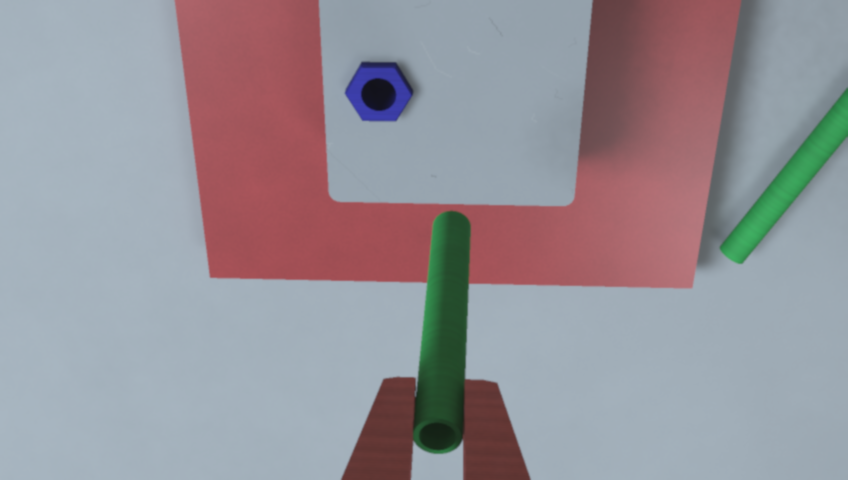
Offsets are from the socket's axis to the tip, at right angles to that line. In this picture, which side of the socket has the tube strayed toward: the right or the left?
It has strayed toward the right.

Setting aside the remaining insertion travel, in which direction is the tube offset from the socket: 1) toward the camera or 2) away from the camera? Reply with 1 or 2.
2

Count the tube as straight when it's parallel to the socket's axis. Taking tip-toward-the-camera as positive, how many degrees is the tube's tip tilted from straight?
2 degrees

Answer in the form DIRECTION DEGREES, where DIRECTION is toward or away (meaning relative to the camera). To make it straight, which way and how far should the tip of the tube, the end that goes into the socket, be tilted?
away 2
